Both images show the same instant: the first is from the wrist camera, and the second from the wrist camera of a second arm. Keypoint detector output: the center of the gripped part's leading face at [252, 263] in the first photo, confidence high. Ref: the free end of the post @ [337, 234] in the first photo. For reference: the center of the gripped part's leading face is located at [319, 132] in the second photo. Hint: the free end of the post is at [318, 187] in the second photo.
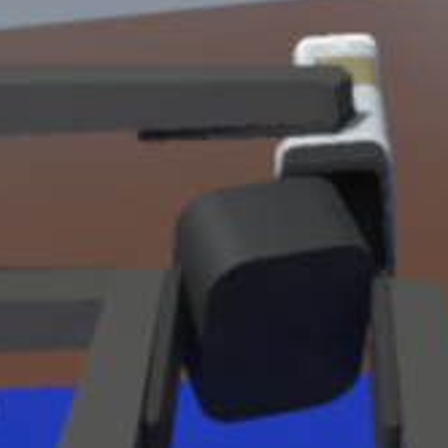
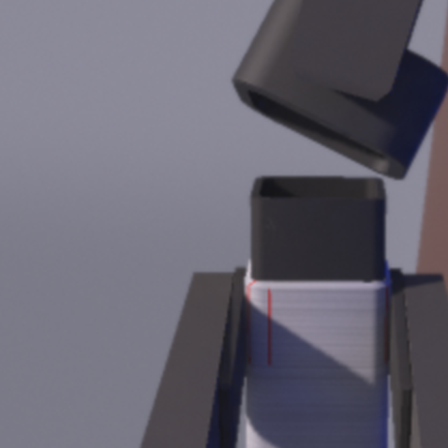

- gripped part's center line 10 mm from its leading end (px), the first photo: [279, 319]
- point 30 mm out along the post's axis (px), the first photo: [336, 309]
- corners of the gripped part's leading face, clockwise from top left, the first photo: [175, 192], [341, 168], [320, 326], [166, 353]
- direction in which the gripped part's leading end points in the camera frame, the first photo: [-0.33, -0.55, 0.77]
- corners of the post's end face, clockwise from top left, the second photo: [255, 175], [383, 176], [387, 200], [249, 199]
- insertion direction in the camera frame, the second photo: [-0.01, 0.98, 0.21]
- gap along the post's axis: 9.8 mm
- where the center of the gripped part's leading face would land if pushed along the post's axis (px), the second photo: [318, 205]
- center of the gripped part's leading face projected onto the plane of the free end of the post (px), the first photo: [256, 241]

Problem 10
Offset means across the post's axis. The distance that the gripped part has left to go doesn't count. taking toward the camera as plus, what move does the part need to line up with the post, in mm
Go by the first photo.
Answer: +2.0 mm

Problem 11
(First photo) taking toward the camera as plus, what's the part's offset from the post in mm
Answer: -2.0 mm

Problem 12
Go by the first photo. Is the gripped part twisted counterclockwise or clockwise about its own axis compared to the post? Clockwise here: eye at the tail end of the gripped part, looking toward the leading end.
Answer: clockwise

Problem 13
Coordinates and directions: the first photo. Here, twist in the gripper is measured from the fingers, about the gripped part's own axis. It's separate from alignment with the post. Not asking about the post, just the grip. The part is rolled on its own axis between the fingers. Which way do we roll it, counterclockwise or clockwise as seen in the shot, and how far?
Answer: Counterclockwise, 4°

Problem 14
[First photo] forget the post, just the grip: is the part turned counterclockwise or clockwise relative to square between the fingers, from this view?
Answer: clockwise

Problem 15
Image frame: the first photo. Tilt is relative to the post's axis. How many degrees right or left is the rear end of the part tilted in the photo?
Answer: 23° right.

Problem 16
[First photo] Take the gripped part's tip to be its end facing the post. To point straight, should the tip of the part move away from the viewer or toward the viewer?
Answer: away

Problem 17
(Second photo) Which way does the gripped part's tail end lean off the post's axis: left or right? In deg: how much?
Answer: 27 degrees right

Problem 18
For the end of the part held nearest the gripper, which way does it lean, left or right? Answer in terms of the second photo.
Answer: right
